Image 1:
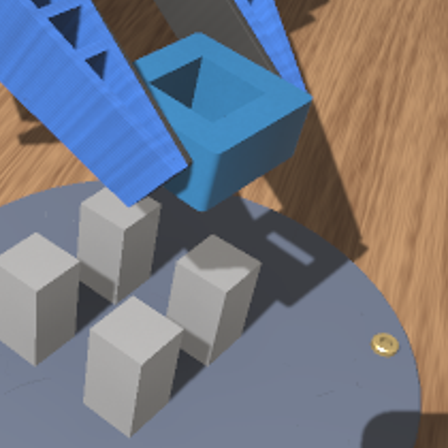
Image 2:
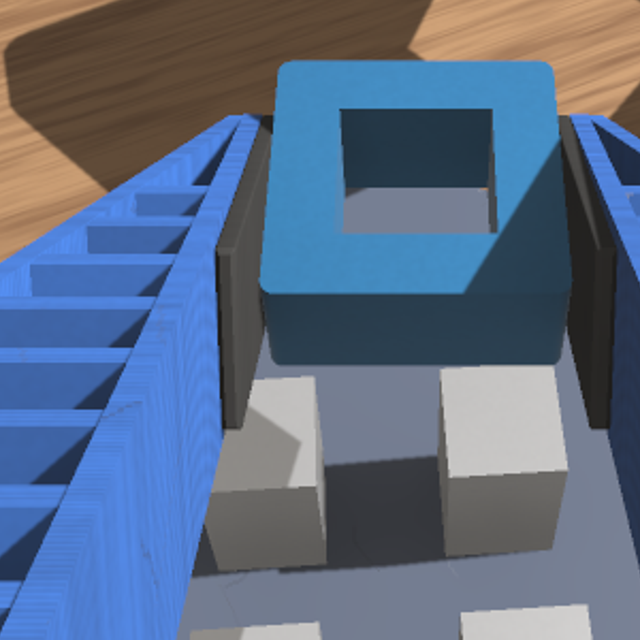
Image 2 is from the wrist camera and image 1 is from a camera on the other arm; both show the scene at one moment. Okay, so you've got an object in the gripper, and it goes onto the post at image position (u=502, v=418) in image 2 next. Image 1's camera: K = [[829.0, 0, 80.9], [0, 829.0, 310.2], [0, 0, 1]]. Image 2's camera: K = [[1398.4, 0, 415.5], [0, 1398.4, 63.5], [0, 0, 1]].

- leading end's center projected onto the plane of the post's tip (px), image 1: [165, 302]

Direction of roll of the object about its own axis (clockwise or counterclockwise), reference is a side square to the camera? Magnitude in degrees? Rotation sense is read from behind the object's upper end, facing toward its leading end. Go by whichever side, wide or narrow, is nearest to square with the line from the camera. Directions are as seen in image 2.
0°
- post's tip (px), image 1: [136, 328]
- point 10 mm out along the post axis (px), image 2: [506, 379]
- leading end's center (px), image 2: [416, 246]
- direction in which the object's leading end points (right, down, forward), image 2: [0.00, 0.67, 0.74]
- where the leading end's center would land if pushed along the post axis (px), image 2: [416, 427]
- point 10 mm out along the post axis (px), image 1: [142, 295]
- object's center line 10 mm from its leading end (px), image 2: [415, 184]
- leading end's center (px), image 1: [193, 146]

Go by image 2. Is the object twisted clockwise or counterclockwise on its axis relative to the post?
clockwise

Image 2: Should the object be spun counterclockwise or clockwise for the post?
Counterclockwise

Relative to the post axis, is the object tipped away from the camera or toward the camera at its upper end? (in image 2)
away

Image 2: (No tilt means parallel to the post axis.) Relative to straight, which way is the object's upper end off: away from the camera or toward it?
Its upper end is off away from the camera.

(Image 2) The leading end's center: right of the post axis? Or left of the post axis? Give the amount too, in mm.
10.4 mm left

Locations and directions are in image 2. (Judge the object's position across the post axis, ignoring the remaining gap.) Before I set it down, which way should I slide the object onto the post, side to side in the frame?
Right

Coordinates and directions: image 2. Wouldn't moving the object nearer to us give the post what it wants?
No
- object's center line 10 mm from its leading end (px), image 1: [204, 99]

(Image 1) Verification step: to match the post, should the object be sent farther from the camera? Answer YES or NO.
NO

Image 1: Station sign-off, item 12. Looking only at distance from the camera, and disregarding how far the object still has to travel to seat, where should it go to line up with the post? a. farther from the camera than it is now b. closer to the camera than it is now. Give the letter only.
b
